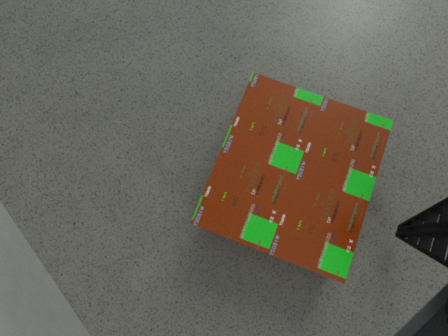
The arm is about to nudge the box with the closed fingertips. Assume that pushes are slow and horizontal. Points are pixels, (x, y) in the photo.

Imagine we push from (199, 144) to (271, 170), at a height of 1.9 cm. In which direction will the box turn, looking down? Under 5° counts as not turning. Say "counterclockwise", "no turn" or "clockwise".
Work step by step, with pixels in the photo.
In the photo, it goes mostly right.
The center of mass is at (291, 176).
The push's line passes through the center of mass.
Pushing right, through the center of mass, slides it with almost no turn.
Answer: no turn
